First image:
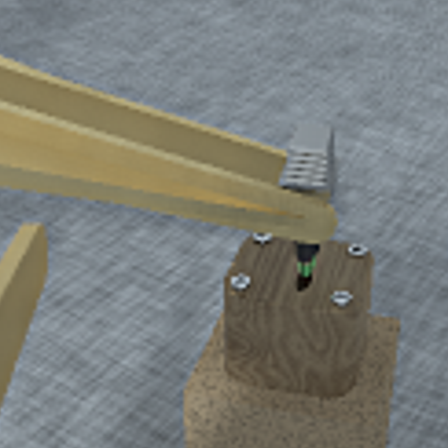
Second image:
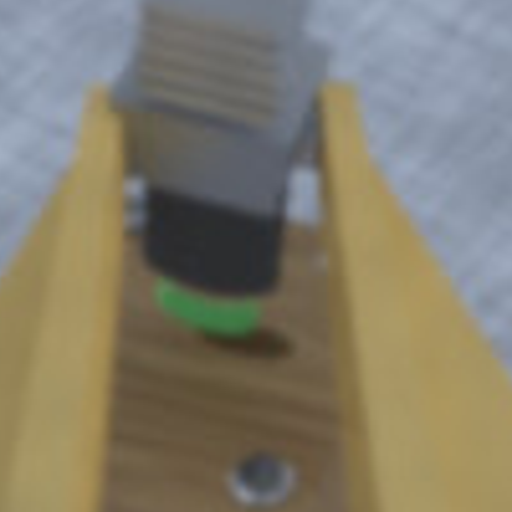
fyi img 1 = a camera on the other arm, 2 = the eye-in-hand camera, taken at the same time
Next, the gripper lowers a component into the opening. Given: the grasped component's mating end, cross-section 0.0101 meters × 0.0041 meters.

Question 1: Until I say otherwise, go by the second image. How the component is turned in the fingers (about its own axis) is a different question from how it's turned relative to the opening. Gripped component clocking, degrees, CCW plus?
-18°
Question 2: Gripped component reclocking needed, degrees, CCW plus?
+18°
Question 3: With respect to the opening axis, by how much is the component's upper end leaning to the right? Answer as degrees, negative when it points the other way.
+4
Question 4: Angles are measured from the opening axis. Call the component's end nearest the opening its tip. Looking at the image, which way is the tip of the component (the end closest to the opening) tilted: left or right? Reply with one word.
left
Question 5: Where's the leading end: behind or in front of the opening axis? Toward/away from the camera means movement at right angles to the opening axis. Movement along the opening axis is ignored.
Behind
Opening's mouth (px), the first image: (303, 280)
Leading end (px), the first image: (307, 265)
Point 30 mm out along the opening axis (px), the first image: (307, 189)
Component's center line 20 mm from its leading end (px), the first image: (309, 208)
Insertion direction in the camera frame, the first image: [0.00, 0.87, 0.49]
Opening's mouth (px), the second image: (246, 339)
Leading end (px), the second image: (207, 312)
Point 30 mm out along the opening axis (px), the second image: (241, 117)
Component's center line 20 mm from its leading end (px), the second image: (216, 171)
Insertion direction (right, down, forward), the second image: [0.03, 0.78, 0.62]
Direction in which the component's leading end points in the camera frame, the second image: [-0.04, 0.77, 0.63]
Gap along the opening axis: 2.3 mm
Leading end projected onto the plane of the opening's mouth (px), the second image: (208, 328)
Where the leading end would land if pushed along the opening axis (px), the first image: (307, 272)
